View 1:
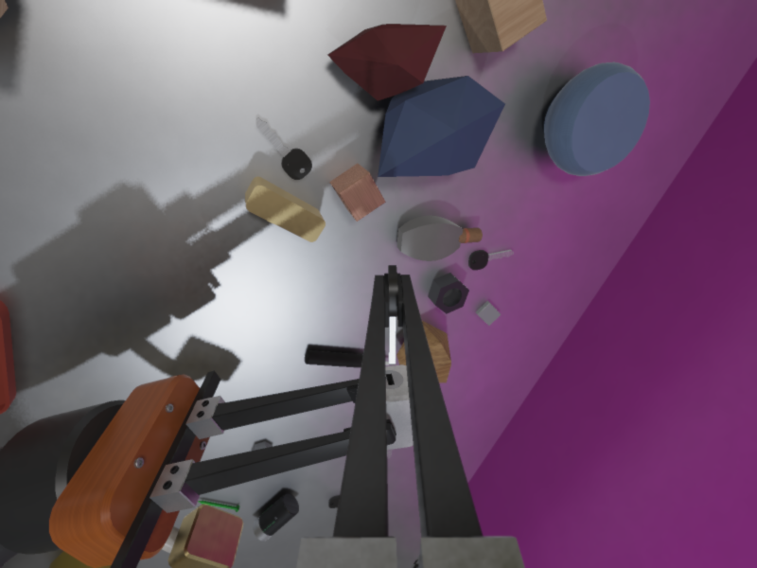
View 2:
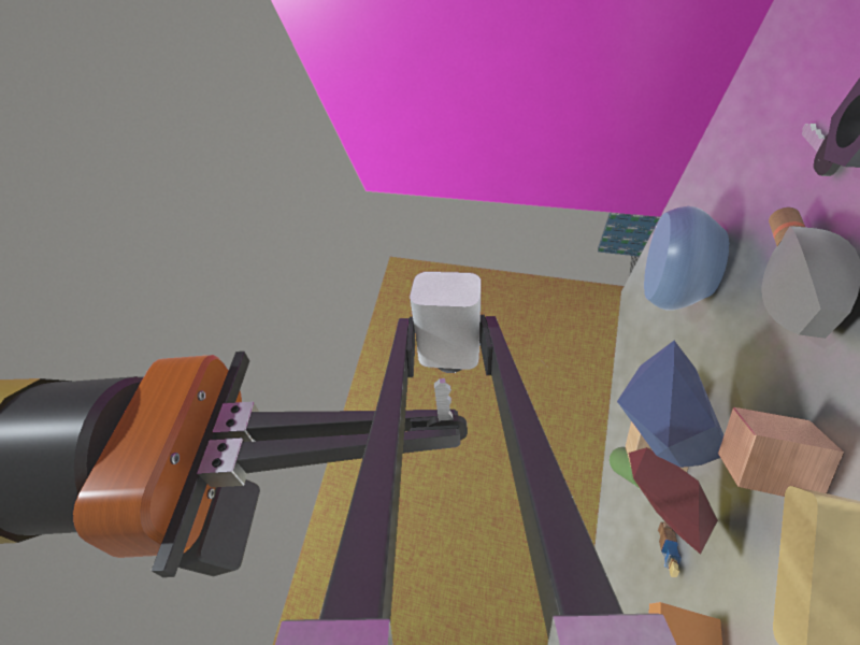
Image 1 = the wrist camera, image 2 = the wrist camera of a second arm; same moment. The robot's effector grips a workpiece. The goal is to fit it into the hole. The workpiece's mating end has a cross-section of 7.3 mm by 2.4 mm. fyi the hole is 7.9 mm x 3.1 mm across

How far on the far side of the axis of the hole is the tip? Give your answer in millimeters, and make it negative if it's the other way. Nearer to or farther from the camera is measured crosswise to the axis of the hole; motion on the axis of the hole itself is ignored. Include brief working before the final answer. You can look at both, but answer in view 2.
View 2: tip at (442, 380), hole at (451, 360)
View 1: tip at (391, 363), hole at (390, 379)
Let g be the gap along the axis, d the offset away from view 2's camera, and s the offset to the right in view 2
s ≈ -4.3 mm
In view 2 it looks 8.7 mm out along the axis: 0.64 g - 0.77 d - 0.01 s = 8.7
In view 1 it looks 0.8 mm across the axis (right is positive): 1.0 d - 0.03 s = 0.8
Solving: g = 14.3 mm, d = 0.7 mm
Answer: 0.7

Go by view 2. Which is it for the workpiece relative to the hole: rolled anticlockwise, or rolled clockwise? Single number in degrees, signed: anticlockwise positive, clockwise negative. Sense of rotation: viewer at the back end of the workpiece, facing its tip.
-9

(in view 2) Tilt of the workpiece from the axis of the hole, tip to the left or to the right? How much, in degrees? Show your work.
Tip at (442, 380)
30 mm back along its center line: (446, 419)
If it were straight, that would be at (445, 418)
The difference has a component of 0.6 px to the right
At about 2.08 px/mm, that's 0.6 / 2.08 = 0.3 mm
Its back end leans asin(0.3 / 30) = 1° that way, so its tip points to the left
Answer: left, 1°
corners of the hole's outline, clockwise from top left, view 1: (385, 374), (391, 373), (394, 384), (388, 385)
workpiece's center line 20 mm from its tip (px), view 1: (392, 328)
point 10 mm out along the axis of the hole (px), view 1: (390, 364)
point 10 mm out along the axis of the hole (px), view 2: (451, 375)
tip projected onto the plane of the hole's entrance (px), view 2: (440, 359)
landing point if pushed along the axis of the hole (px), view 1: (391, 385)
